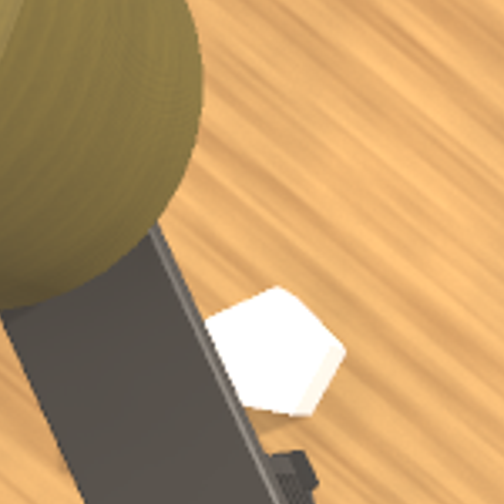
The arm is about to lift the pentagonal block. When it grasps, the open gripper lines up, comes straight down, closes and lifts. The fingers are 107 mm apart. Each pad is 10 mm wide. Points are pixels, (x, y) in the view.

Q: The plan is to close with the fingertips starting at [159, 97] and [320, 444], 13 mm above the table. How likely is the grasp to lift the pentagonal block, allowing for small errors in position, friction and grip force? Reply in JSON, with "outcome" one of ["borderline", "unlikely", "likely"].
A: {"outcome": "likely"}
